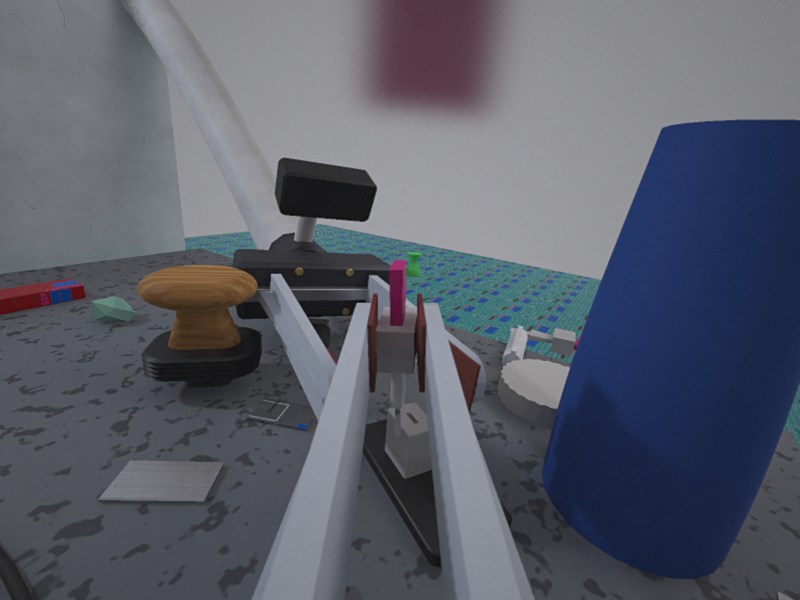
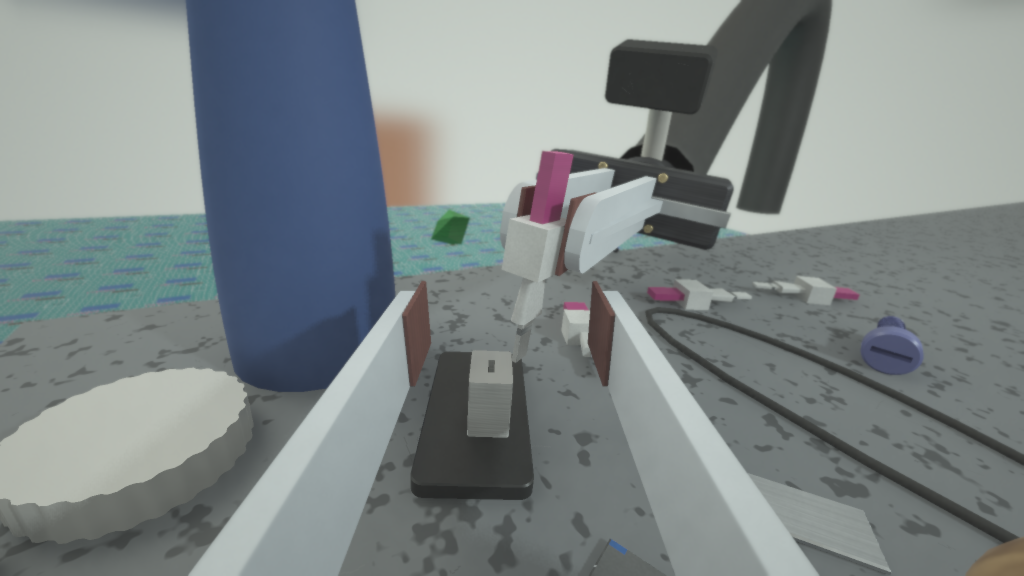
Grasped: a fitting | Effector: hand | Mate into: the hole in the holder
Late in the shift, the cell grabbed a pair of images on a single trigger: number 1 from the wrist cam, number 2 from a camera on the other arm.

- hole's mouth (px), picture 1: (412, 417)
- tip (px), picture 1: (398, 430)
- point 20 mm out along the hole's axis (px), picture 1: (416, 376)
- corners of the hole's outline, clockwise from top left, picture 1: (405, 413), (409, 412), (418, 422), (414, 423)
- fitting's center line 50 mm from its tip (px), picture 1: (398, 317)
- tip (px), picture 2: (518, 357)
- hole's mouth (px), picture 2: (491, 366)
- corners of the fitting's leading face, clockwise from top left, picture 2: (511, 360), (521, 352), (526, 354), (515, 363)
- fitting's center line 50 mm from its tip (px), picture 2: (545, 218)
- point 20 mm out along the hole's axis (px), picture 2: (494, 312)
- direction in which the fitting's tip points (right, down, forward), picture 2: [-0.16, 0.92, 0.37]
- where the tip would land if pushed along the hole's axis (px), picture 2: (518, 358)
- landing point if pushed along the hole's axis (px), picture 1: (398, 431)
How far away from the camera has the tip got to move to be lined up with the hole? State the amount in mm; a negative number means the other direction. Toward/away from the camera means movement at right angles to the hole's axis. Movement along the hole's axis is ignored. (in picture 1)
+9.6
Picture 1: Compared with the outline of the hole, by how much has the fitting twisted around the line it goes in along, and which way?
Clockwise, 34°.
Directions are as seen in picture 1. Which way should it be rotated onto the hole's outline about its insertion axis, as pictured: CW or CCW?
CCW
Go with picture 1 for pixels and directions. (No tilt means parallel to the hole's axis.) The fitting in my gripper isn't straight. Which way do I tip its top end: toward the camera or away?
Away from the camera.
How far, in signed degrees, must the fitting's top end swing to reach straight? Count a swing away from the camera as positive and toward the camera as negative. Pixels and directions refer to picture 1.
+3°
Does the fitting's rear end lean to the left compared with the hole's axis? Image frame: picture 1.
yes
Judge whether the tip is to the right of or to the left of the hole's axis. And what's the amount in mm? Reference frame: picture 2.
right, 9.2 mm
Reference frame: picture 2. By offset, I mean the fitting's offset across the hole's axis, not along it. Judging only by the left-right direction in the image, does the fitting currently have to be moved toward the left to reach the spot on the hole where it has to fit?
Yes
